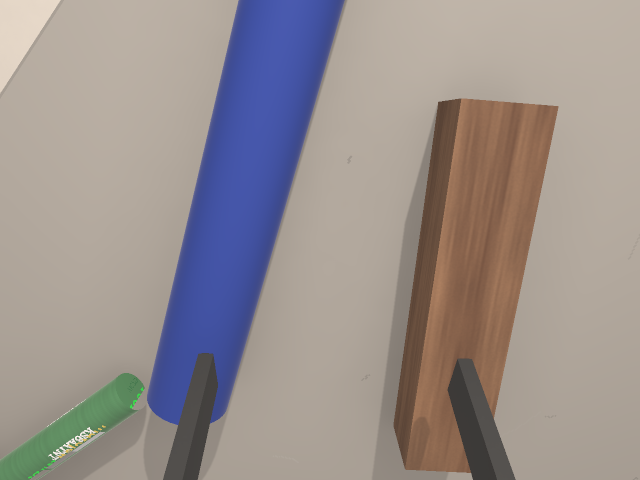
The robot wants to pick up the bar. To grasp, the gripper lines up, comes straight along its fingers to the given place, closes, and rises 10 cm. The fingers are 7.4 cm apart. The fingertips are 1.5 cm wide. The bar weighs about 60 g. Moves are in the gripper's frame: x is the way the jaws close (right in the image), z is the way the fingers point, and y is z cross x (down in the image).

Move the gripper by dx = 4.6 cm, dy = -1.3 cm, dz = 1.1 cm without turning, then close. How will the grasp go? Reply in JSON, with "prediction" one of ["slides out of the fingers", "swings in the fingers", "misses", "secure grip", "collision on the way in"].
{"prediction": "misses"}
